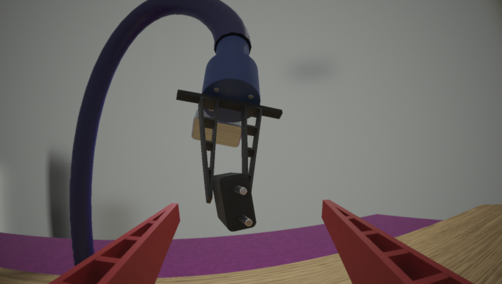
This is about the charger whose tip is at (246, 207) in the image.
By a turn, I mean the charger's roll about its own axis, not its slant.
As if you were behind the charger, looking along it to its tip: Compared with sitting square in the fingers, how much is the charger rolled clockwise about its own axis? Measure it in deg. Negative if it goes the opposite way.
17

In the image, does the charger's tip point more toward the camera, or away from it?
Toward

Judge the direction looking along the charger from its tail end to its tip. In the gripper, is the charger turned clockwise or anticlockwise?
Clockwise
